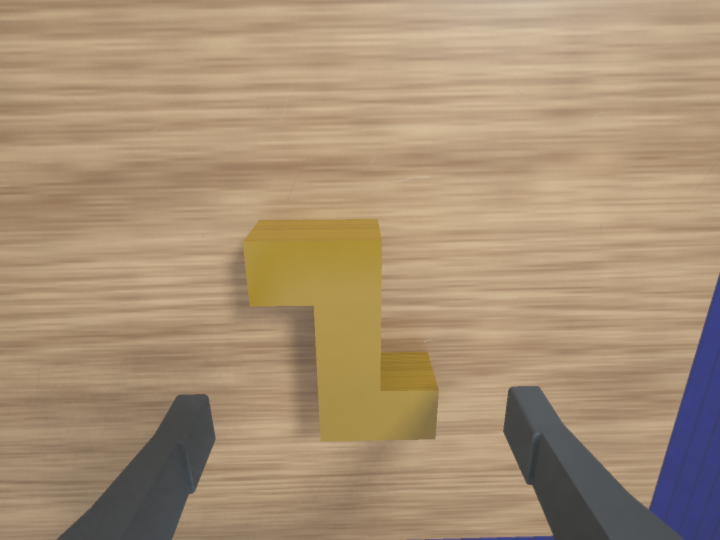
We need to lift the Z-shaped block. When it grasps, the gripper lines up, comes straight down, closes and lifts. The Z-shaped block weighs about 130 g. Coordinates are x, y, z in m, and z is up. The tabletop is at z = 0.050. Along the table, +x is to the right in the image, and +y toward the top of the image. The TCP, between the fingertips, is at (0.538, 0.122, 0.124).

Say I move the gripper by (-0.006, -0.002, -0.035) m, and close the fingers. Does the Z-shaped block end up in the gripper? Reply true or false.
false
